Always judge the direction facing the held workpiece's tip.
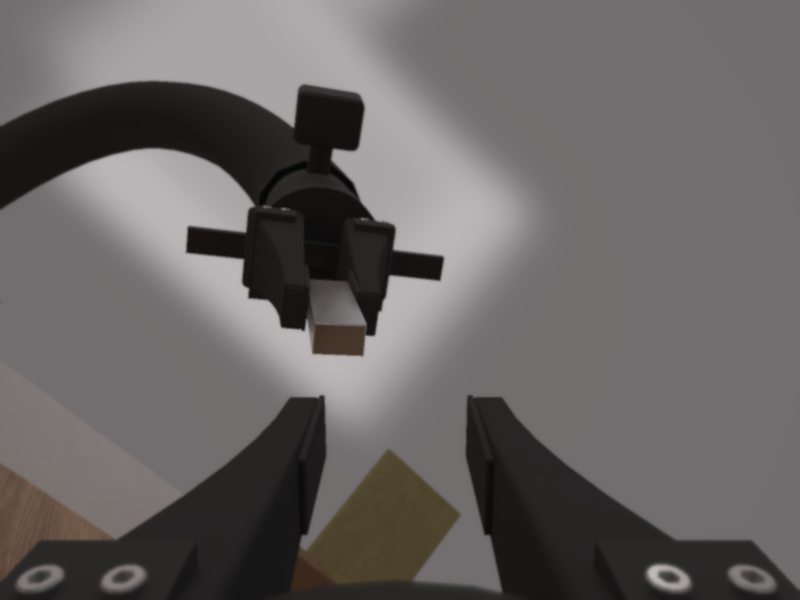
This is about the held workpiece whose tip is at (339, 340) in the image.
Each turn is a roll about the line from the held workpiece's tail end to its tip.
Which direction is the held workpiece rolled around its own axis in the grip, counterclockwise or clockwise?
Counterclockwise
